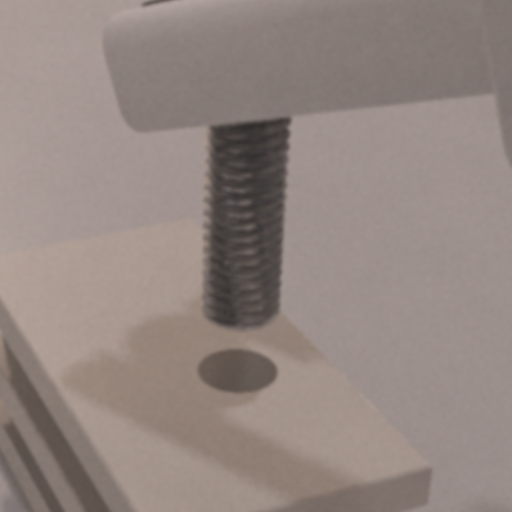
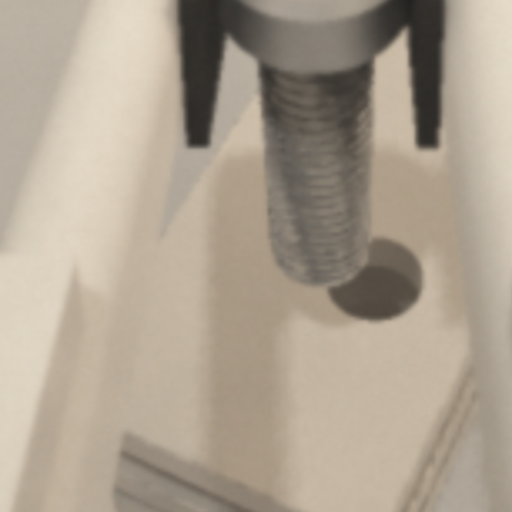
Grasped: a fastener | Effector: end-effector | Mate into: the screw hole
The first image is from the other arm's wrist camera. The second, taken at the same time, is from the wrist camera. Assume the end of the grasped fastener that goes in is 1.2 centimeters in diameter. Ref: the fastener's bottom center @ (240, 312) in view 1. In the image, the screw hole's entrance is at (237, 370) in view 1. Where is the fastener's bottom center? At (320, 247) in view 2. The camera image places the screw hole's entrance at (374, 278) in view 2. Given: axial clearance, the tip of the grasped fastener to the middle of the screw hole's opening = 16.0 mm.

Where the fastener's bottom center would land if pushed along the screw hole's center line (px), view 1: (237, 400)
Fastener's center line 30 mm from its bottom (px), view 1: (247, 123)

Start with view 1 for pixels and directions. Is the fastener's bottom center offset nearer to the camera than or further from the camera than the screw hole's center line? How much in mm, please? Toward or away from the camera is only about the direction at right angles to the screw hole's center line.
Nearer, 8.6 mm

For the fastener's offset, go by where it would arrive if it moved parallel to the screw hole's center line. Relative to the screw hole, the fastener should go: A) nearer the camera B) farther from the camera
B
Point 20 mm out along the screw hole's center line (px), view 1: (241, 261)
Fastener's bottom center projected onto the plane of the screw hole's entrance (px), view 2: (322, 314)
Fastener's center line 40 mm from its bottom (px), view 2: (315, 22)
